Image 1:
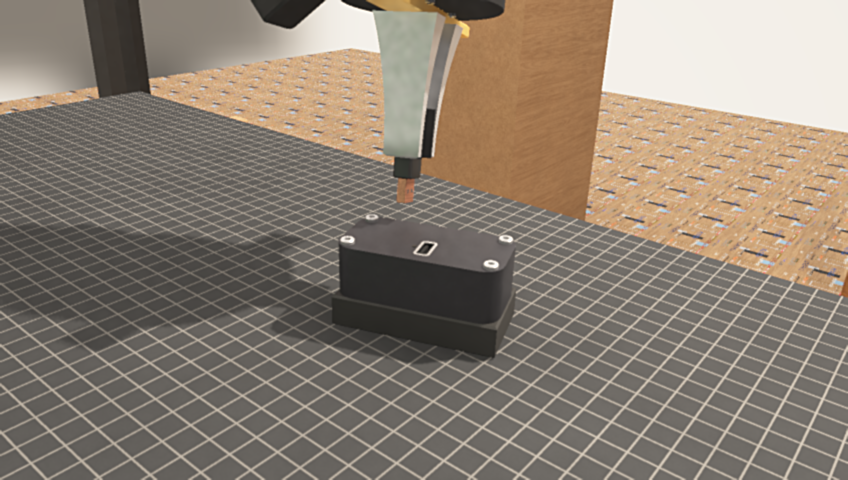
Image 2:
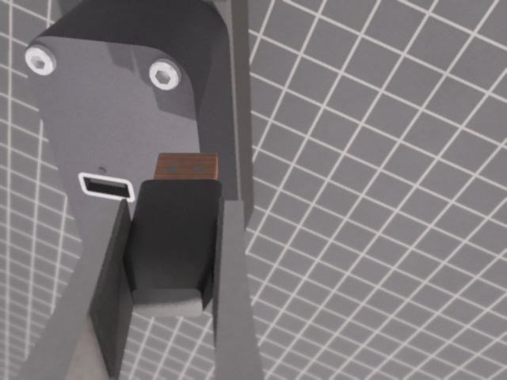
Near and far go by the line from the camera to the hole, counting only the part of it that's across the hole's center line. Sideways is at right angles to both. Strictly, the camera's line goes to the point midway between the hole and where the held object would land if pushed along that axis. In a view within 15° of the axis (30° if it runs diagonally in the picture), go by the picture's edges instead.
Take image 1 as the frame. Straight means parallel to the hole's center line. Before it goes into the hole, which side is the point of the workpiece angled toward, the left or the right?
It's angled toward the left.
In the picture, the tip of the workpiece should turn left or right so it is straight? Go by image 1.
right
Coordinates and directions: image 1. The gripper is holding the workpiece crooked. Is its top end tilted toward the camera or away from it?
away
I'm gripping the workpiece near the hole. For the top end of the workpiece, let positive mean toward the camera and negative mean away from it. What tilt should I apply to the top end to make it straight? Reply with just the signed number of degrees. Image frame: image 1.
15
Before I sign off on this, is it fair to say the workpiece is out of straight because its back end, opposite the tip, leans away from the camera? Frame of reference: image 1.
Yes
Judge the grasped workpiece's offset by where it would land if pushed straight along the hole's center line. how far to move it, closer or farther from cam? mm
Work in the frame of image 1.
closer, 33.2 mm
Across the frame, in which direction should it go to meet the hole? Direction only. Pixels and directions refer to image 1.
right
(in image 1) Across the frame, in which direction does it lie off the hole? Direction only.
left
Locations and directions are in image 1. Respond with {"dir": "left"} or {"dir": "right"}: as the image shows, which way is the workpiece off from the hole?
{"dir": "left"}
